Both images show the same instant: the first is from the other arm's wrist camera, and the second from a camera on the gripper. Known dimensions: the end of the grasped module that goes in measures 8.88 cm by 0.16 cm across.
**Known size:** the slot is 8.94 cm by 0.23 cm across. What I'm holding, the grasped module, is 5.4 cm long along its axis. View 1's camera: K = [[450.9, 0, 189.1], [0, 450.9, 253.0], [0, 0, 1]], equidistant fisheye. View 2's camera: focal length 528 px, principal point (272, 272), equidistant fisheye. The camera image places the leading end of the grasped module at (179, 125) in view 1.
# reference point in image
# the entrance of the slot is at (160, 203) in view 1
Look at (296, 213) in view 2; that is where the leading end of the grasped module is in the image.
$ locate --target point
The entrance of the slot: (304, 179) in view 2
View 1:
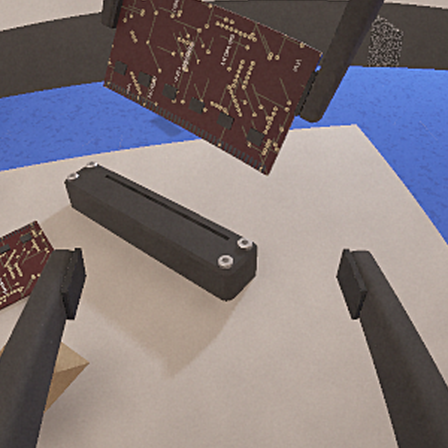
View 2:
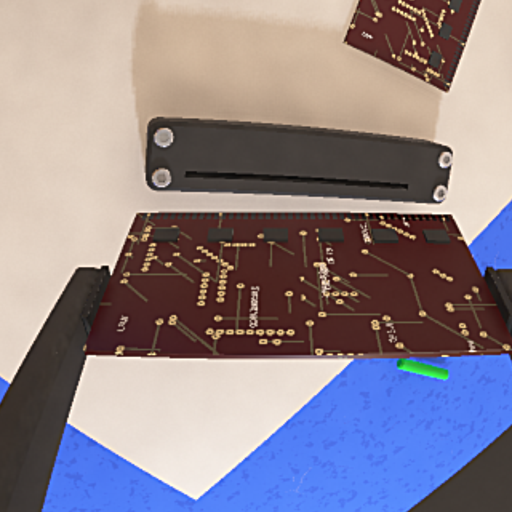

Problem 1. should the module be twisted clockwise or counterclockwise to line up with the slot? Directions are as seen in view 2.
clockwise
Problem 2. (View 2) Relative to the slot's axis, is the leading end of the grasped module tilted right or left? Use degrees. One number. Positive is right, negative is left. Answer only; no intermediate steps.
14
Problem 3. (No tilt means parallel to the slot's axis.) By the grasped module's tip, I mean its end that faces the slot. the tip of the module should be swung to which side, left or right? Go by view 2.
left
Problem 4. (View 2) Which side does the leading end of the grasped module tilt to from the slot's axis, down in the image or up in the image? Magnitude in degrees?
up, 15°
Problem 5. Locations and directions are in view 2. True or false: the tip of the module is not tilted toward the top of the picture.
False
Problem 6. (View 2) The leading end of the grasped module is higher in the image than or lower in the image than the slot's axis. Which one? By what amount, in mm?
higher, 1.8 mm
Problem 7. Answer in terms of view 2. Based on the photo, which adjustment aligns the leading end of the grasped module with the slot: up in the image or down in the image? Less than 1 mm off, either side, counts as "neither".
down
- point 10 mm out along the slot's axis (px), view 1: (158, 188)
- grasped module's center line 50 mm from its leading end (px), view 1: (215, 15)
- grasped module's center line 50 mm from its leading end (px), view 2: (303, 343)
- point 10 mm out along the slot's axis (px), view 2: (312, 185)
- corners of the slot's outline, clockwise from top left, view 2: (189, 171), (405, 184), (404, 189), (189, 177)
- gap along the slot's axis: 52.2 mm
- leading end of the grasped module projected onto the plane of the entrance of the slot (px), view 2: (254, 177)
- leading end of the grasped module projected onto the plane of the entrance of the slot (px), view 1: (188, 217)
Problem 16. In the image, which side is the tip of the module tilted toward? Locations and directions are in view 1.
Left
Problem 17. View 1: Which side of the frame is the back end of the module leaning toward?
Right
